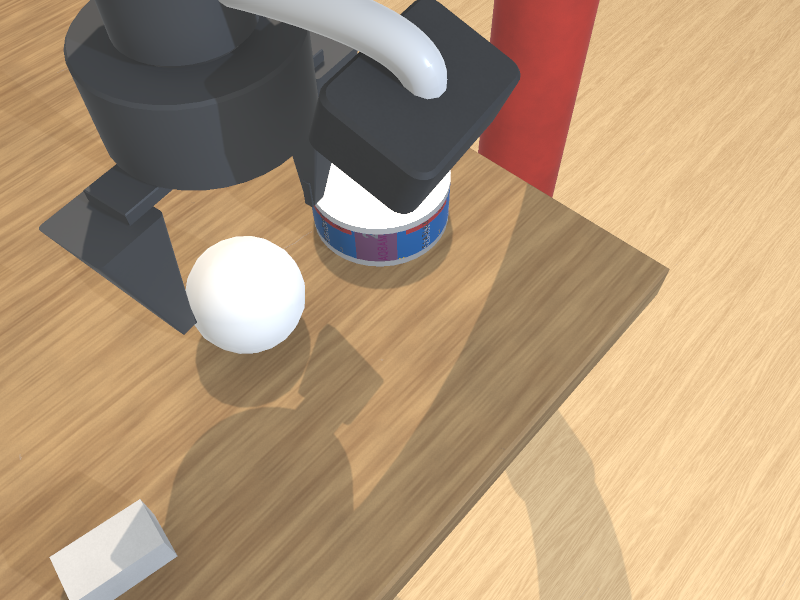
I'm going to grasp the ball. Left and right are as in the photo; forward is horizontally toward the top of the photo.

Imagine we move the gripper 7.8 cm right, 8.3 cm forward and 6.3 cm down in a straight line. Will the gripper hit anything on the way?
Yes.
